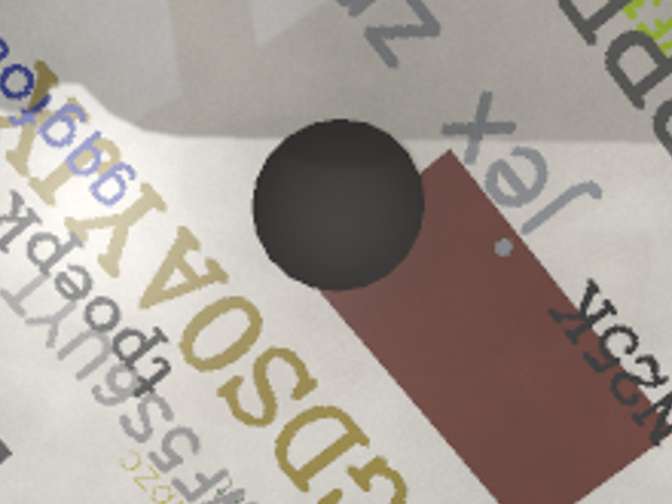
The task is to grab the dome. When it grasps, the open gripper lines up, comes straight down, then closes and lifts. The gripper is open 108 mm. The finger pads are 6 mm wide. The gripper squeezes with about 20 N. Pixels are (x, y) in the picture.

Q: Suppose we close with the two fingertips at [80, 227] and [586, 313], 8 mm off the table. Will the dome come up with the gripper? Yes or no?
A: No
